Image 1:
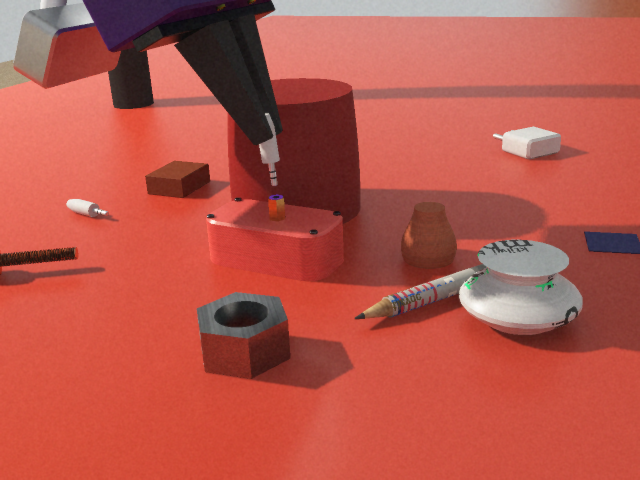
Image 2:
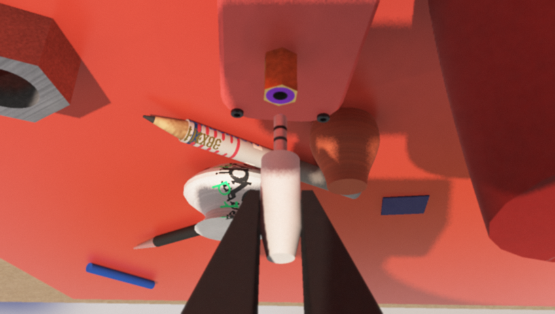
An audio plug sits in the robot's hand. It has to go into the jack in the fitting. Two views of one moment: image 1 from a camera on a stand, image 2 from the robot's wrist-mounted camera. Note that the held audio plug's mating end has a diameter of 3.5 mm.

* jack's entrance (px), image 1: (276,197)
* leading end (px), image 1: (274,185)
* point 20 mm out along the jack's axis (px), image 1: (273,162)
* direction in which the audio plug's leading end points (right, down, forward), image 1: [0.13, 0.93, 0.35]
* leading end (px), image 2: (280,116)
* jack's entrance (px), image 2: (280,95)
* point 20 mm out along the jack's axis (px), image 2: (279,160)
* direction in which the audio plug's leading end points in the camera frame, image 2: [0.00, -0.84, 0.55]
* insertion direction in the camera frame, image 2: [0.01, -0.89, 0.46]
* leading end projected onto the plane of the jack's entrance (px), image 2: (280,95)
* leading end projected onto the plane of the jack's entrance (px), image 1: (275,197)

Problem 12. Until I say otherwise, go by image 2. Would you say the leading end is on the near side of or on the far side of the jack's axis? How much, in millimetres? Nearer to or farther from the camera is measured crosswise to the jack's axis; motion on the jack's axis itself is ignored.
0.3 mm to the near side

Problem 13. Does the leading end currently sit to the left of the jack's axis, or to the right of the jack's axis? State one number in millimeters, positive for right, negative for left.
0.0

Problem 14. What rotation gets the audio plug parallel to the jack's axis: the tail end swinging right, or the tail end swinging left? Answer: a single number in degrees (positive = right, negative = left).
-1

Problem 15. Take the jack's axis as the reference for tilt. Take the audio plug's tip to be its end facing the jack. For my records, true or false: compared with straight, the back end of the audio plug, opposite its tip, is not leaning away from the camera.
True

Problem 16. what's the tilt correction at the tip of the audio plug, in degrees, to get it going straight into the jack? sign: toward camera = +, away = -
+6°

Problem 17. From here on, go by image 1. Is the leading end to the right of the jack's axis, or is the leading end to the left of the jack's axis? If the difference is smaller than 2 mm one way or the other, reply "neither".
neither
